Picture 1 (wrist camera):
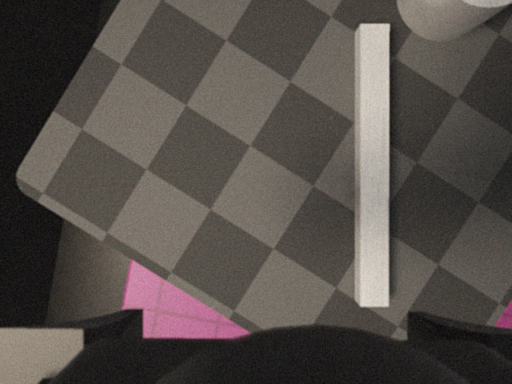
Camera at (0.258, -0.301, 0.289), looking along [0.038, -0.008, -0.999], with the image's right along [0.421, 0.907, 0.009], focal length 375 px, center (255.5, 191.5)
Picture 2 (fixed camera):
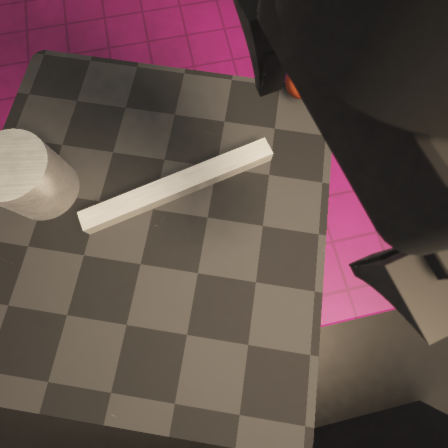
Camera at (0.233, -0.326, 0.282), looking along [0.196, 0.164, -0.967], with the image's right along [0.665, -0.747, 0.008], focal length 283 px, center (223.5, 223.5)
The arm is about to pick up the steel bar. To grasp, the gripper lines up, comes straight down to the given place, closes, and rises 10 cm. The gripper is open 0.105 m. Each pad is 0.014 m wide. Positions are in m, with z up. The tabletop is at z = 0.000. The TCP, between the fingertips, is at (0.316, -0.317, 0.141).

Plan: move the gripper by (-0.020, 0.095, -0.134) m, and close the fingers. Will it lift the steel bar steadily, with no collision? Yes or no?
Yes
